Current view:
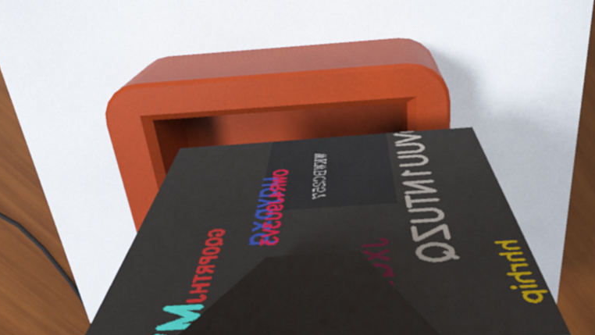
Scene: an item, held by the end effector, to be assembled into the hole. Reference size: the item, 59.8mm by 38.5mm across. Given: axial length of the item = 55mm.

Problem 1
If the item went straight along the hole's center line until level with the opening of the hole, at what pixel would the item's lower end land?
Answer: (333, 184)
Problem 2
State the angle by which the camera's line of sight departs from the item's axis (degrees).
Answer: 35°
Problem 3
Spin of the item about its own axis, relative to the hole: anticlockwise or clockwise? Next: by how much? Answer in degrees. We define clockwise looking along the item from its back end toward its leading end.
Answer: 0°
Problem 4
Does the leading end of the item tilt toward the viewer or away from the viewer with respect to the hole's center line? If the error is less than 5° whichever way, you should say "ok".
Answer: ok
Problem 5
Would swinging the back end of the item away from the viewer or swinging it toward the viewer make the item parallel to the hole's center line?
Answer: toward
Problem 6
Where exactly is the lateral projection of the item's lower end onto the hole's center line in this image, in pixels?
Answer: (279, 218)
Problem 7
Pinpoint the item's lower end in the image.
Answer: (331, 214)
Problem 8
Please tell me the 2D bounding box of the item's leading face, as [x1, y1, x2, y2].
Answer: [180, 126, 472, 287]
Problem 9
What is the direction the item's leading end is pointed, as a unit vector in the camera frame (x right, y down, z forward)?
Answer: [0.03, -0.51, 0.86]
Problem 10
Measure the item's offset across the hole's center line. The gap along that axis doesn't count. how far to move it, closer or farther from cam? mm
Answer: farther, 3.2 mm
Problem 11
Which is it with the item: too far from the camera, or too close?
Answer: Too close to the camera, 3.2 mm.
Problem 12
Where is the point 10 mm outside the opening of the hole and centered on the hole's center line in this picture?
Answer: (281, 209)
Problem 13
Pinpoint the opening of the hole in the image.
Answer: (286, 189)
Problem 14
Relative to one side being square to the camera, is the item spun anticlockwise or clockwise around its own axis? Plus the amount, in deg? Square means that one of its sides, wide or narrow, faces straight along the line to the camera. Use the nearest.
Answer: anticlockwise, 6°
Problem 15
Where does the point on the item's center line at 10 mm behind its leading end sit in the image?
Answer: (330, 242)
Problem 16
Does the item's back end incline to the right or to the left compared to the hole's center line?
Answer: right
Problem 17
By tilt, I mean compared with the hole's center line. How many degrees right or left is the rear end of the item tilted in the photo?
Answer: 2° right.
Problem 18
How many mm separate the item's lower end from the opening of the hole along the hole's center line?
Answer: 14.2 mm
